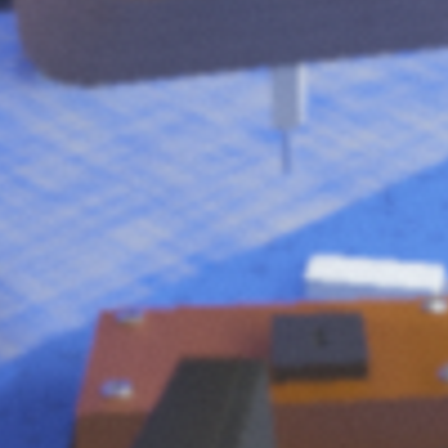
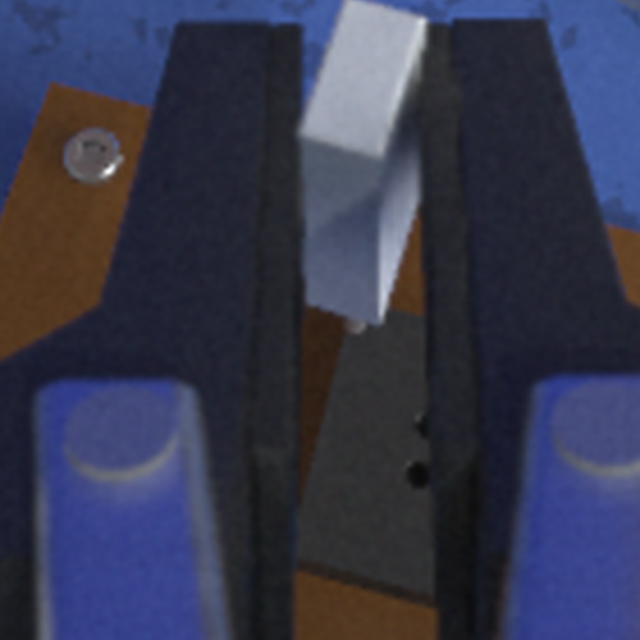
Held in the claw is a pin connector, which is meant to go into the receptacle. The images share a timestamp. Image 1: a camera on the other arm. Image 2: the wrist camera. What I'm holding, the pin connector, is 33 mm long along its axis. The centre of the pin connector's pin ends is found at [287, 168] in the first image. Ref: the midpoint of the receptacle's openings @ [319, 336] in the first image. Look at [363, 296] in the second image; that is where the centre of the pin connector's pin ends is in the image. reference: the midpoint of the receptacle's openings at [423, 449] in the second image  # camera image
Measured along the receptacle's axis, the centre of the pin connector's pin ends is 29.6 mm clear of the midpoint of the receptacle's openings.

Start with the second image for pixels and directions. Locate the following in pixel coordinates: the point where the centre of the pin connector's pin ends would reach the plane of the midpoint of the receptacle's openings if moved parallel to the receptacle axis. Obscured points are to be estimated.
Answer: [350, 444]
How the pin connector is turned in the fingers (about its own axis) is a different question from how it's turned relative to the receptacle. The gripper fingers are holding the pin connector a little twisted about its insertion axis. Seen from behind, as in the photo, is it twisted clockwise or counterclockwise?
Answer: Clockwise
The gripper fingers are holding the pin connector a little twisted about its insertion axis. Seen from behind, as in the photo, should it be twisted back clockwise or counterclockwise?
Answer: Counterclockwise
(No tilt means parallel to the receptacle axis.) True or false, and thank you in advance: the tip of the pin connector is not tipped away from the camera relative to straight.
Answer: False
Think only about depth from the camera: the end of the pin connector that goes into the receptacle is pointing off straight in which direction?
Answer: Away from the camera
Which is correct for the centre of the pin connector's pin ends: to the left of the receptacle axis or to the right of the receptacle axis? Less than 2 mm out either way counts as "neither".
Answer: Left
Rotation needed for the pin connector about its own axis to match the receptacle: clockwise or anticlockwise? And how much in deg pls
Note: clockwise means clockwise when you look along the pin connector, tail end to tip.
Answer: Anticlockwise, 3°
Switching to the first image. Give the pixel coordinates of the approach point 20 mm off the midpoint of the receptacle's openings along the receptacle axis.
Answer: [320, 222]
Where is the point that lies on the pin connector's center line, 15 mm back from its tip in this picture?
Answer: [286, 78]
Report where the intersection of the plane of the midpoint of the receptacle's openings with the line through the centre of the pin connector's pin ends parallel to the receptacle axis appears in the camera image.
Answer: [286, 341]
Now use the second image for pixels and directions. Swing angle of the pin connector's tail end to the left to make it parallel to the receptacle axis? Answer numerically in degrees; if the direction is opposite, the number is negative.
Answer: -2
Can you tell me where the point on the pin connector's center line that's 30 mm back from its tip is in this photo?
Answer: [362, 99]
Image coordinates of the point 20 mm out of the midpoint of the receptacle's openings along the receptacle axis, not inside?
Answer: [439, 355]
